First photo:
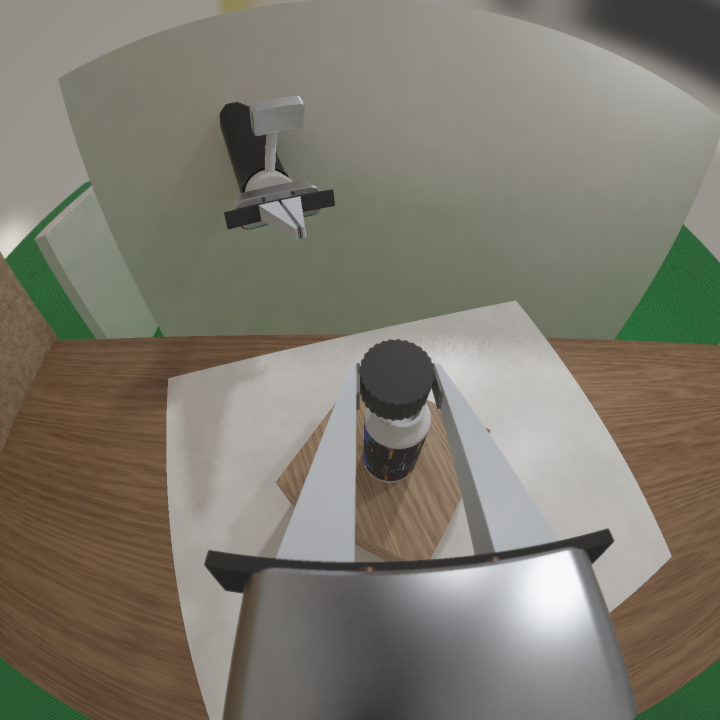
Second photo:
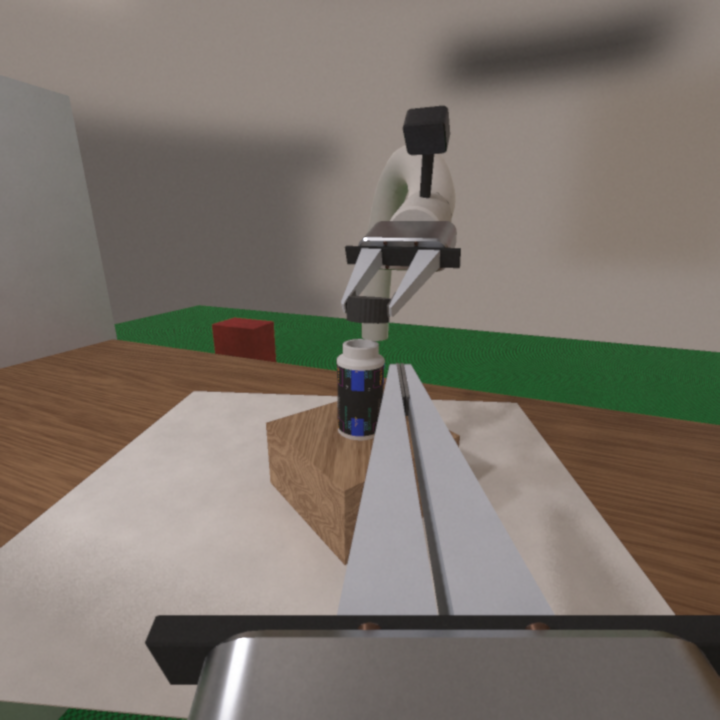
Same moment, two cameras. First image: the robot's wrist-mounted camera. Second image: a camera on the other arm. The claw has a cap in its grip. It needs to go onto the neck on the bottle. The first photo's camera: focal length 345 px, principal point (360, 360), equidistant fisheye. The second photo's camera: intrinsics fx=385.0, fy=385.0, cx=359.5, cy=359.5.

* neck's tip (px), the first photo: (400, 404)
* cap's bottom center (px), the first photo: (394, 388)
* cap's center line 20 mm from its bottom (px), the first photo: (397, 370)
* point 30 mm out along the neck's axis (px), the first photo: (405, 375)
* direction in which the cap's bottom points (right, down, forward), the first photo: [0.01, 0.53, 0.85]
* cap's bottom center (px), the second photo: (367, 320)
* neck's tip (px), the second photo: (360, 343)
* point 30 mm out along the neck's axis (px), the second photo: (361, 310)
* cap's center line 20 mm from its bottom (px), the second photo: (369, 298)
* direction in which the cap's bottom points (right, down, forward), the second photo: [-0.05, 0.98, 0.22]
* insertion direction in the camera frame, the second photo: [-0.01, 0.95, 0.31]
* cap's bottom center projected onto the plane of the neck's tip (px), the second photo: (367, 343)
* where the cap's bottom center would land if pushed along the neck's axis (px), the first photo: (391, 408)
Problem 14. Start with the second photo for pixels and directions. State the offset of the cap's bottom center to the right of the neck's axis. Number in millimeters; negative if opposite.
6.0
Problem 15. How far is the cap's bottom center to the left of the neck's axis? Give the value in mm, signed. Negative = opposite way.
-6.0
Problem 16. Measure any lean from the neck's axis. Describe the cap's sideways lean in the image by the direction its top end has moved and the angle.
Right, 2.5°
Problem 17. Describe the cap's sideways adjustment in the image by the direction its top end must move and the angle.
Left, 2.5°
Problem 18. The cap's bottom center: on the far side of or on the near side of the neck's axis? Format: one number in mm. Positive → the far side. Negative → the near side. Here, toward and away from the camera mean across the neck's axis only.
0.3
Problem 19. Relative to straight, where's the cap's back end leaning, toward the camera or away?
It's leaning away from the camera.
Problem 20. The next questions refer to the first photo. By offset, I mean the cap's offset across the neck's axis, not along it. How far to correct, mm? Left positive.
-4.9 mm
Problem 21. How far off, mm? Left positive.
4.9 mm
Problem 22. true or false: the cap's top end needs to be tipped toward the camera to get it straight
false
